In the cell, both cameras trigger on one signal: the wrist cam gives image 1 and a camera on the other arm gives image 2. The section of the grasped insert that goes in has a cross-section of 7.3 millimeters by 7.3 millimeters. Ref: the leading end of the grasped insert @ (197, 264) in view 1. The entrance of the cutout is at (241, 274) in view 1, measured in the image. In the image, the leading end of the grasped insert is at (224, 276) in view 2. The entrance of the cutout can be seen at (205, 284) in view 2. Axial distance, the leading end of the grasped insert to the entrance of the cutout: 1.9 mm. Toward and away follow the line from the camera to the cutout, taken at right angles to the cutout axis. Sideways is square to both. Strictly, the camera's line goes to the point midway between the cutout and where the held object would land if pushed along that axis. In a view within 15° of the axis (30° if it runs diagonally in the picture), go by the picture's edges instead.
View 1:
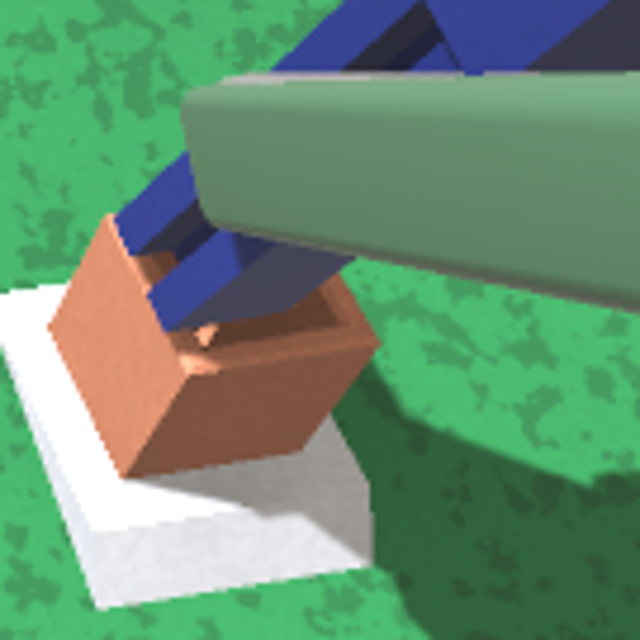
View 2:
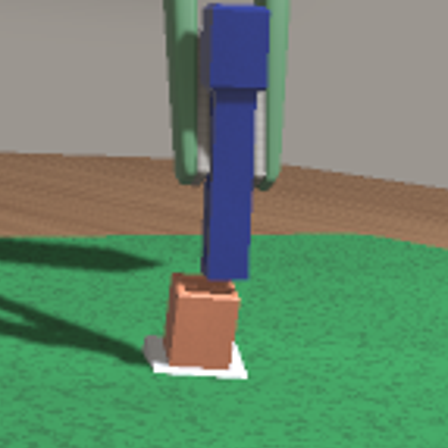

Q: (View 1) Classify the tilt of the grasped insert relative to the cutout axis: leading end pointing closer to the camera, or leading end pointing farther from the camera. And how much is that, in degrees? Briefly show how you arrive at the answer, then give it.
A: If it were straight, the grasped insert would be seen about 37° from end-on
It's seen about 34° from end-on
Its tail end leans 37 - 34 = 3° closer to the camera, so its leading end points farther from the camera
So: 3° farther
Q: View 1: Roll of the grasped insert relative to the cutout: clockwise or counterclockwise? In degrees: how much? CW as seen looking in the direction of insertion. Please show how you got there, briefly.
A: Across its leading end, its midline runs from (171, 208) to (225, 322)
Matched to the cutout, that would run from (173, 207) to (222, 322)
So it's rolled about 2° counterclockwise
So: 2° counterclockwise
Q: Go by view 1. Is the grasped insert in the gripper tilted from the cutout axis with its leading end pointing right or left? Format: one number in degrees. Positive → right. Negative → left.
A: -10
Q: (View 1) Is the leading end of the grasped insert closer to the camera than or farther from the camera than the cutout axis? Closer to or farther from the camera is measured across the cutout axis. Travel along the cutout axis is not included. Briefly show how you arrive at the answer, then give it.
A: View 1: leading end at (197, 264), cutout at (241, 274)
View 2: leading end at (224, 276), cutout at (205, 284)
Let g be the gap along the axis, d the offset away from view 1's camera, and s the offset to the right in view 1
s ≈ -2.2 mm
In view 1 it looks -0.6 mm out along the axis: 0.6 g + 0.8 d + 0.01 s = -0.6
In view 2 it looks 2.0 mm out along the axis: 0.94 g - 0.27 d + 0.21 s = 2.0
Solving: g = 2.0 mm, d = -2.2 mm
So: closer
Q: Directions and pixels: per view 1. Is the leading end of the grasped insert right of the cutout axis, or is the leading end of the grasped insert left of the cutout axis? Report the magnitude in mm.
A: 2.2 mm left
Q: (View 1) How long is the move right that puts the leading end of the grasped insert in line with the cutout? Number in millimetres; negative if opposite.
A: 2.2
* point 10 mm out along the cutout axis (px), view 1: (299, 183)
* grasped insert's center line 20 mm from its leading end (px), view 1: (370, 119)
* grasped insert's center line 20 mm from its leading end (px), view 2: (229, 166)
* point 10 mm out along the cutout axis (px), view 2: (212, 232)
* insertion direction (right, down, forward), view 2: [-0.13, 0.95, 0.27]
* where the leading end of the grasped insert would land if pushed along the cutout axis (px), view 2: (222, 286)
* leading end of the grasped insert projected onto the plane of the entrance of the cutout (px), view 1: (187, 281)
